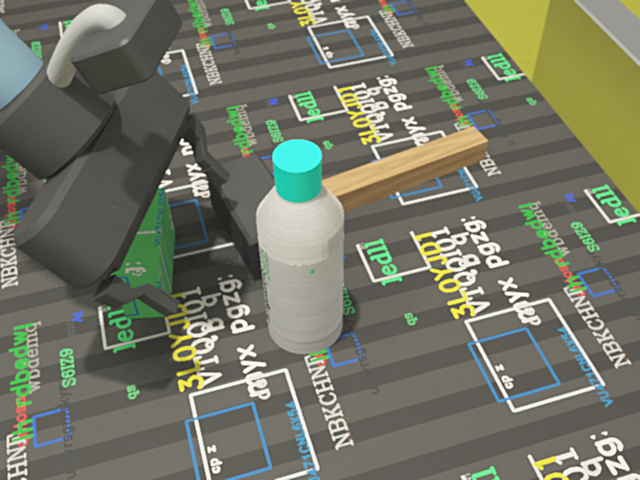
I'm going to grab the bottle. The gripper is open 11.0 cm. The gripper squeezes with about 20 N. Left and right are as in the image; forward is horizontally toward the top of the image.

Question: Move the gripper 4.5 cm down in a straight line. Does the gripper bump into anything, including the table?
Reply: Yes.
